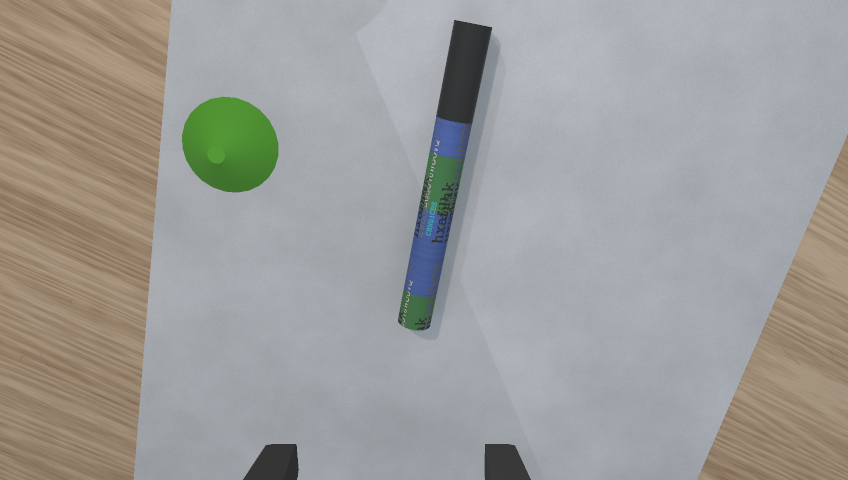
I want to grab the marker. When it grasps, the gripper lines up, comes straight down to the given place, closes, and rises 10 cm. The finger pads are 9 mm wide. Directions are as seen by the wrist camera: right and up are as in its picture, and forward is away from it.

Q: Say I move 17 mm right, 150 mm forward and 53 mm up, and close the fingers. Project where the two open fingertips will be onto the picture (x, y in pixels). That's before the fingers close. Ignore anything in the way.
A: (397, 235) and (491, 235)

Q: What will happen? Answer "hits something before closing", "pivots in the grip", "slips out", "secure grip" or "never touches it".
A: secure grip

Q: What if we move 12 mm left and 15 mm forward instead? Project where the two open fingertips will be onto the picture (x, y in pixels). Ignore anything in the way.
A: (261, 436) and (431, 437)

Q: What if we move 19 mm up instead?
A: (297, 378) and (484, 378)
